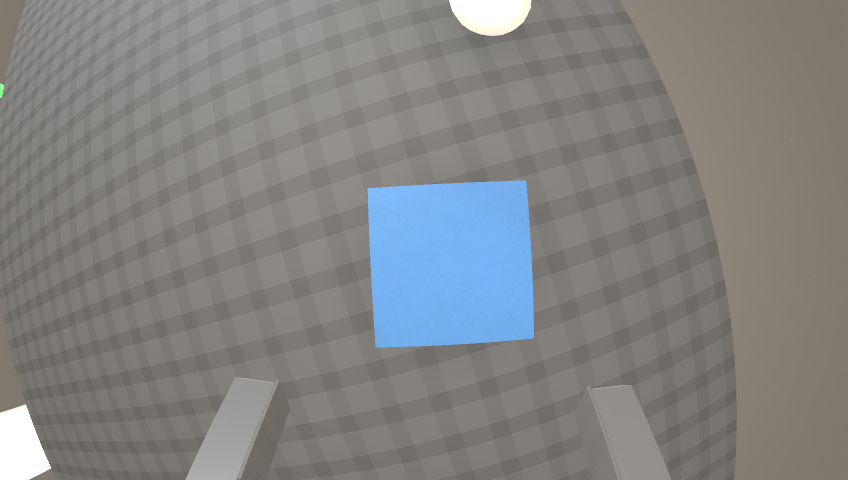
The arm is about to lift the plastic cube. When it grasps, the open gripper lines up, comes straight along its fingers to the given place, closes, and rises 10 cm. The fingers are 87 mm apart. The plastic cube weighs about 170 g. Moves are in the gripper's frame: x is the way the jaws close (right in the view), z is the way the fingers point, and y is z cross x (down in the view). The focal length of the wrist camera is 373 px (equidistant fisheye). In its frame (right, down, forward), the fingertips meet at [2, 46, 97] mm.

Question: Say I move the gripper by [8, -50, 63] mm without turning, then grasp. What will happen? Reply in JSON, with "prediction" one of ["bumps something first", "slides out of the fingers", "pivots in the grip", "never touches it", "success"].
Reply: {"prediction": "slides out of the fingers"}

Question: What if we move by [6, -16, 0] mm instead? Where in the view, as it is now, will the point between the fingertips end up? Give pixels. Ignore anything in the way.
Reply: [456, 369]

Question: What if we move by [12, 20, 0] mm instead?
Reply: [470, 442]
